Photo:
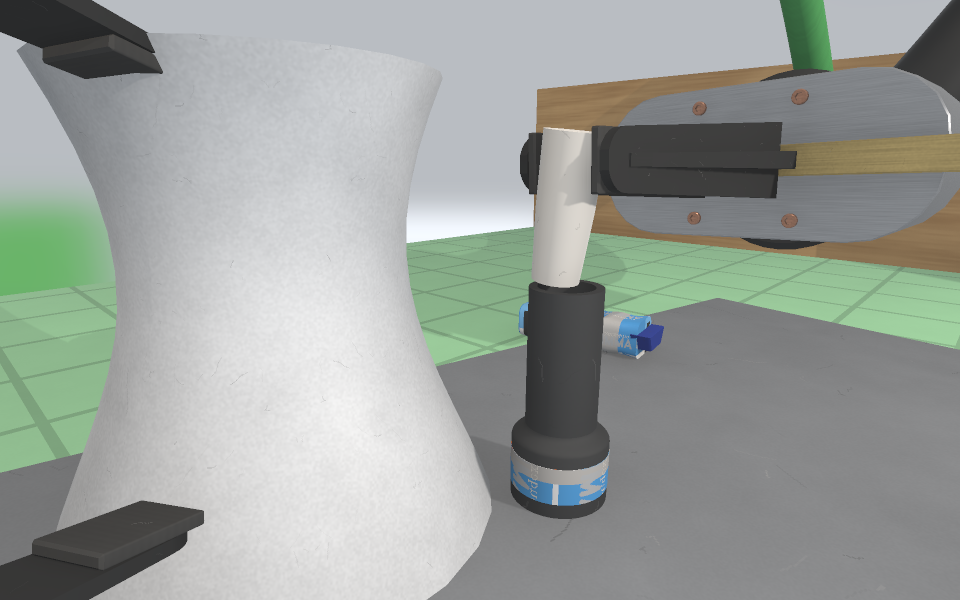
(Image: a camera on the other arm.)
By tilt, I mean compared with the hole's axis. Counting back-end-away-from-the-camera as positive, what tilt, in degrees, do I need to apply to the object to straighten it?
5 degrees
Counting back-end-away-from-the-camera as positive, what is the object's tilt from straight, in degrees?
-5 degrees
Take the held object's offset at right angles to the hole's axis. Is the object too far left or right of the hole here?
left
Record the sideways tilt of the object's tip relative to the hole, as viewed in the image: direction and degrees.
Left, 6°
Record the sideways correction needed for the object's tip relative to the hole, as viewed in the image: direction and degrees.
Right, 6°
